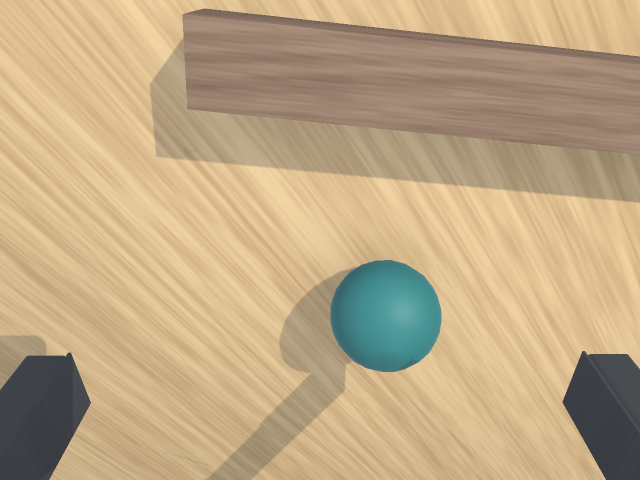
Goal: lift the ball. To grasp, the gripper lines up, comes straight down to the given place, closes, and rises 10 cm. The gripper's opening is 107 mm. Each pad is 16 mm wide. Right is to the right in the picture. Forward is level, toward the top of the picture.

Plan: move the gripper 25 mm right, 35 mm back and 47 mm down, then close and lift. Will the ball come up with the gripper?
Yes.
